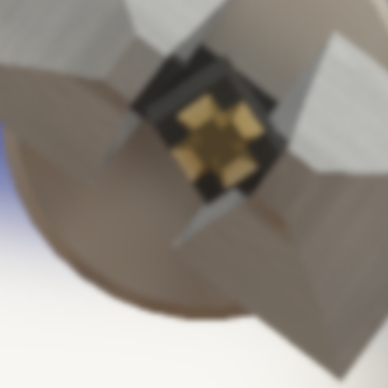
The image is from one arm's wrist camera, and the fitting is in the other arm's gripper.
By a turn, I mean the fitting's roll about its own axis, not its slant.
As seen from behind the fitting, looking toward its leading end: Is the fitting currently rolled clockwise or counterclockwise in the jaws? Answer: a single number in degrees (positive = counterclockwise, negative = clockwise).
+18.5
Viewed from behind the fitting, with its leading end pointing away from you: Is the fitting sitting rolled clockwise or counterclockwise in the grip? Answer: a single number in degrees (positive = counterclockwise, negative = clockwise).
+18.5
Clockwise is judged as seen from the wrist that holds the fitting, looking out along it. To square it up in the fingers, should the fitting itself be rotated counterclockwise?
no
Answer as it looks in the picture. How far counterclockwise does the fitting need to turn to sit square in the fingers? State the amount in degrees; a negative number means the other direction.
+18.5
